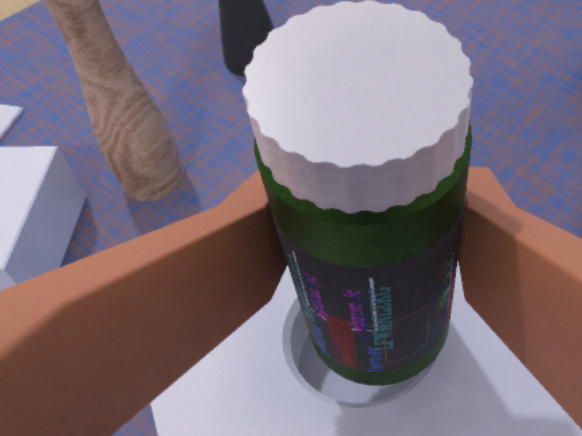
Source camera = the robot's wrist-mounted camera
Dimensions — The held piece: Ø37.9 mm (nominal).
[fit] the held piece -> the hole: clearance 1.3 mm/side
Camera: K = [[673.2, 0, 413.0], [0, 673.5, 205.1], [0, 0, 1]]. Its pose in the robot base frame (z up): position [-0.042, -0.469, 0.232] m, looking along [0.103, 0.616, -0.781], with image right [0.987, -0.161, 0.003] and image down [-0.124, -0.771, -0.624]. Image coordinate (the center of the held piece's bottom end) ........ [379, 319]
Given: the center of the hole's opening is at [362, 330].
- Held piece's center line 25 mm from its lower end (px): [375, 276]
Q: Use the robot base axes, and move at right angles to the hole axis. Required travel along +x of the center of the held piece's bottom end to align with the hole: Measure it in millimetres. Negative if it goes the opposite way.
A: -5
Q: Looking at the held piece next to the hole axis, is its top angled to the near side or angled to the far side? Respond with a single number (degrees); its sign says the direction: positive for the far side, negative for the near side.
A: -5
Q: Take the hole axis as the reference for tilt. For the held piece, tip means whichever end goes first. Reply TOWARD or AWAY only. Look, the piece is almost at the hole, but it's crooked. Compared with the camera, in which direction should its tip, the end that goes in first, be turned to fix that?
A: TOWARD
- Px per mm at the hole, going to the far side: 3.2
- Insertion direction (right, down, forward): [0.00, 0.62, 0.78]
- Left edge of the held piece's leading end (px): [316, 326]
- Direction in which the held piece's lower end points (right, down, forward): [-0.01, 0.56, 0.83]
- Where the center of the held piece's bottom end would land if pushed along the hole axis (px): [380, 332]
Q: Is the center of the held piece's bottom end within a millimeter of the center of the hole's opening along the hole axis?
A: No
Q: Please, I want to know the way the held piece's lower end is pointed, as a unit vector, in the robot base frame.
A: [0.01, 0.08, -1.00]
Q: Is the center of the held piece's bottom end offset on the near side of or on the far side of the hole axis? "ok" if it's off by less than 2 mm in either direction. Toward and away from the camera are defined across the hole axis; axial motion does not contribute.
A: ok
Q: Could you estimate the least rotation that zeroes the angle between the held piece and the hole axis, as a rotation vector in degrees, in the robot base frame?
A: [-5, 1, 0]
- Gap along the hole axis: 7 mm
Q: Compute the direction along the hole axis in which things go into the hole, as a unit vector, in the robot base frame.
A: [0.00, 0.00, -1.00]
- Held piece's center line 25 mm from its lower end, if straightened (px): [375, 268]
